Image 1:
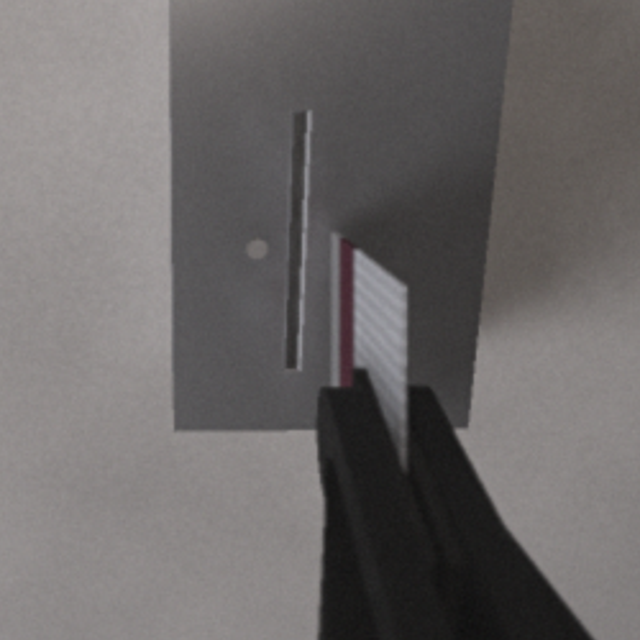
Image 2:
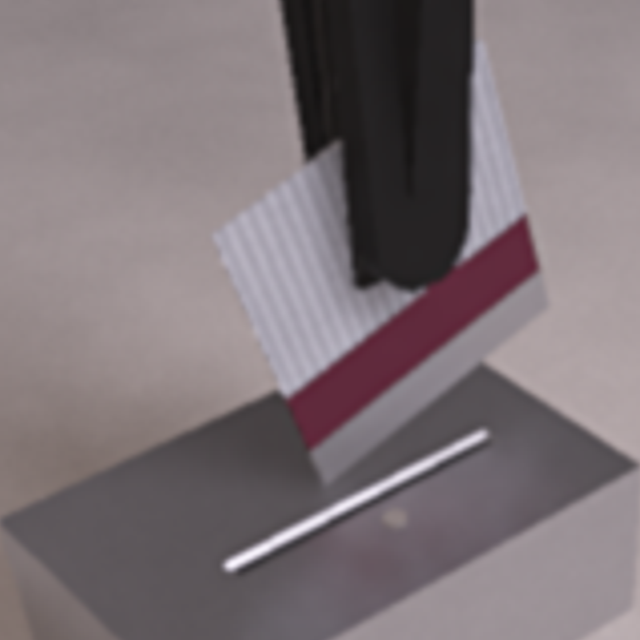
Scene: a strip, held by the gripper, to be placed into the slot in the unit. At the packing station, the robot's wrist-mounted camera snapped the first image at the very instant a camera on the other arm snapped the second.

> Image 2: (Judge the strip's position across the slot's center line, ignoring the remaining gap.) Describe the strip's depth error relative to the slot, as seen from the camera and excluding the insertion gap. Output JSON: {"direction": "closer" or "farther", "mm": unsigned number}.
{"direction": "farther", "mm": 9}

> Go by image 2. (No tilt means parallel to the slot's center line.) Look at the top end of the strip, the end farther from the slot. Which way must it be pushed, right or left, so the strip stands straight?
Right

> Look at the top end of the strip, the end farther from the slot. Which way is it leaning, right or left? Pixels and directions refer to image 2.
Left

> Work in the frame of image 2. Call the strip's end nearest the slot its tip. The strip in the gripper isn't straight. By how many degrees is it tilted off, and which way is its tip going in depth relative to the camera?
8°, tip away from the camera

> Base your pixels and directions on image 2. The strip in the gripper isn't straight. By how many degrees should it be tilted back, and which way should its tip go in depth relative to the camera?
8°, tip toward the camera

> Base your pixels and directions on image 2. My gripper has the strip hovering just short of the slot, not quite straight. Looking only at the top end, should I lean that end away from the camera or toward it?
Away from the camera.

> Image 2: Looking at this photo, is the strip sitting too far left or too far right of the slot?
It's sitting too far right.

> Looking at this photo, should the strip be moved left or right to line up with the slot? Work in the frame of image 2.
It should be moved left.
